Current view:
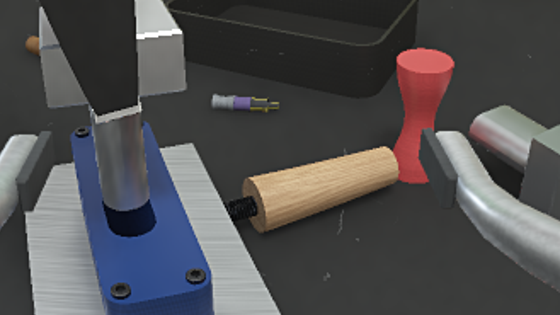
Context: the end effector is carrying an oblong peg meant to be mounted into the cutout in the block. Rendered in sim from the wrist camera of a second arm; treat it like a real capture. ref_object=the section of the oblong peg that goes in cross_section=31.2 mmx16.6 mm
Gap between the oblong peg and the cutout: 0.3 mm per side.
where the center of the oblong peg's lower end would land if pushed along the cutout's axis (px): x=125, y=199
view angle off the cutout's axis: 53°
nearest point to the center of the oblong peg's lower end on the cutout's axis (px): x=127, y=199

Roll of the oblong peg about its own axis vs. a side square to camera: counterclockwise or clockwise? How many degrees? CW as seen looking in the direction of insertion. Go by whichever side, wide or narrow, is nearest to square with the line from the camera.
4° counterclockwise
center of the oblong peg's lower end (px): x=124, y=189
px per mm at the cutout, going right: 2.8

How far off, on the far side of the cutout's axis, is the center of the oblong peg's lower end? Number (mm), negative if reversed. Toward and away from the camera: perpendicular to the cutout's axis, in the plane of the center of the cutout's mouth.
+6.6
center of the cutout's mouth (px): x=128, y=209
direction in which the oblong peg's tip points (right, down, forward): [0.04, 0.96, 0.29]
